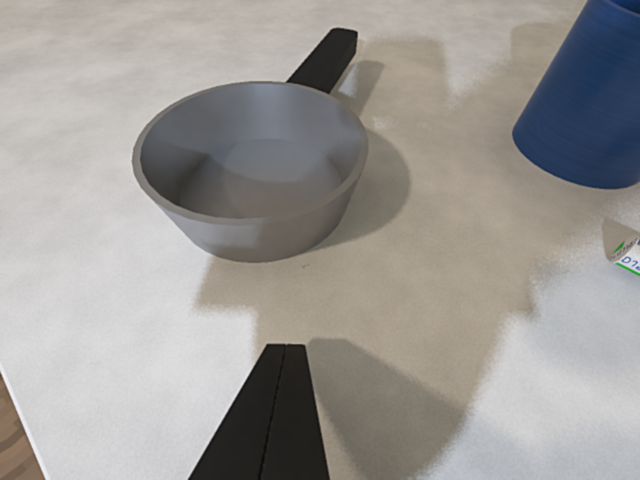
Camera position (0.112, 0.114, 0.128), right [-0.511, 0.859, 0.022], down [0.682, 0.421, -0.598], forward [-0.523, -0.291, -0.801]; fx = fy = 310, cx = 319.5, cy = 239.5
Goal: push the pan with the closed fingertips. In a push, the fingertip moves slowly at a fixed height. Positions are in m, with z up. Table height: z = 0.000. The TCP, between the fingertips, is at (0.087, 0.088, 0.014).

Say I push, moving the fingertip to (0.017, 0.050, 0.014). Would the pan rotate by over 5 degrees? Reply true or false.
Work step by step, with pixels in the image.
The push goes from (286, 352) to (303, 195).
In the image, it goes mostly up.
The center of mass is at (268, 162).
The push's line passes right of the center of mass.
Pushing up, right of the center of mass, turns it counterclockwise.
Answer: true
